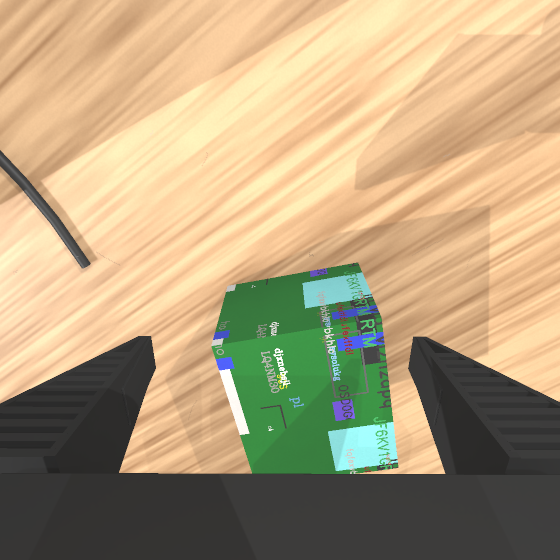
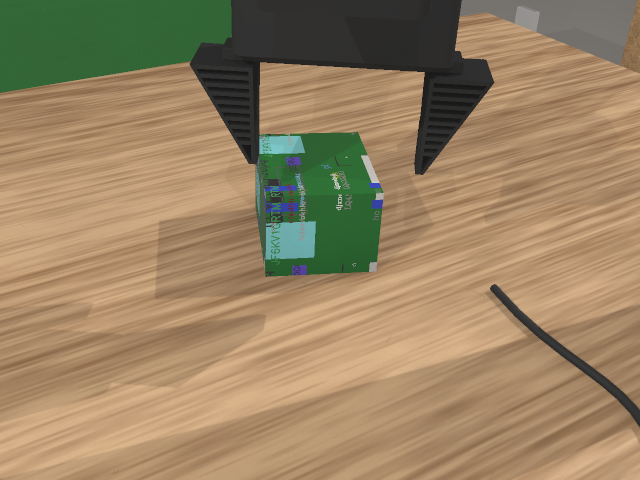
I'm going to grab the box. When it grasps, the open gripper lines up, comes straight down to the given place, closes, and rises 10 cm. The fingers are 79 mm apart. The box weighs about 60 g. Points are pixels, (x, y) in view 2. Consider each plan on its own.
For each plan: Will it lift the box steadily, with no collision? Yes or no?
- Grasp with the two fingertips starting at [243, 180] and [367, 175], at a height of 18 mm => Yes
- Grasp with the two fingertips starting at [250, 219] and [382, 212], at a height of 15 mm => Yes
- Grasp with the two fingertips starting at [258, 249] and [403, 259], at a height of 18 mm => No
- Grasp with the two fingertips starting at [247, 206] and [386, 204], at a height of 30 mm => Yes
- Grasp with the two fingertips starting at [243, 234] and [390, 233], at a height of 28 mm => Yes
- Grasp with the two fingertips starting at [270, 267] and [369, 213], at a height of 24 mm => No
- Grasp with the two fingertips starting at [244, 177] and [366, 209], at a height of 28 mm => No
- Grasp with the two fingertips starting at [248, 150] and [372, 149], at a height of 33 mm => No
